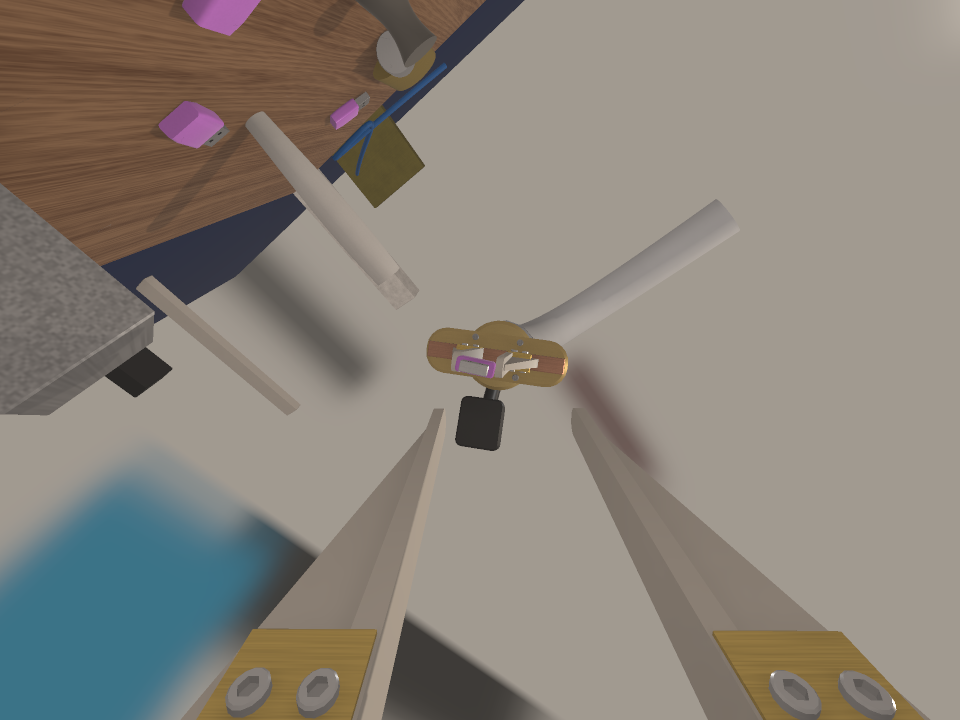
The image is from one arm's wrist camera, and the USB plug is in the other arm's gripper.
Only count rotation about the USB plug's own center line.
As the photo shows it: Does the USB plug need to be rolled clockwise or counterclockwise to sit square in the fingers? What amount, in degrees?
counterclockwise, 5°
